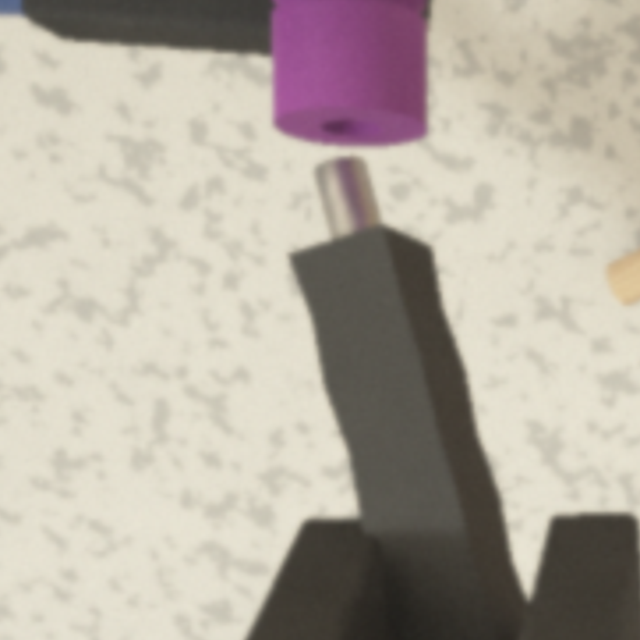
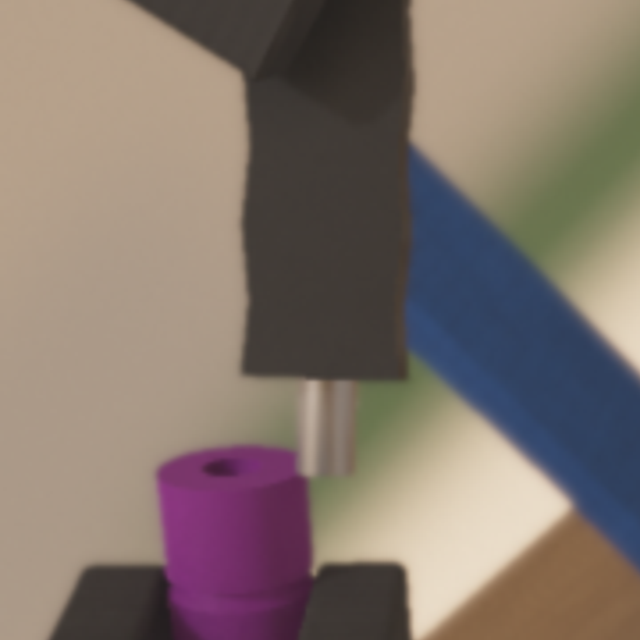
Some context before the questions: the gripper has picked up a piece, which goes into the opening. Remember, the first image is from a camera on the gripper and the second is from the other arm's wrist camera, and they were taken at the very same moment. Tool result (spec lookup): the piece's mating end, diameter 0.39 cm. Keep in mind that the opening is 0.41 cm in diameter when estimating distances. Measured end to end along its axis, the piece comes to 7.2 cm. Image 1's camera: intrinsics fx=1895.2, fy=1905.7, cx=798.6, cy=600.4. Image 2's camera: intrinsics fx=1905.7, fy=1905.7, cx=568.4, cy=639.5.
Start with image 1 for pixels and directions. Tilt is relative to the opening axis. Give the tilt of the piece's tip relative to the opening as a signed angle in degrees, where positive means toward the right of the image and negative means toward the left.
-14°
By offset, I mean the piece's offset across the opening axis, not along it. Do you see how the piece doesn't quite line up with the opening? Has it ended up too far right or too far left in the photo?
It's ended up too far left.
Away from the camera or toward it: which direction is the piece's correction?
Toward the camera.
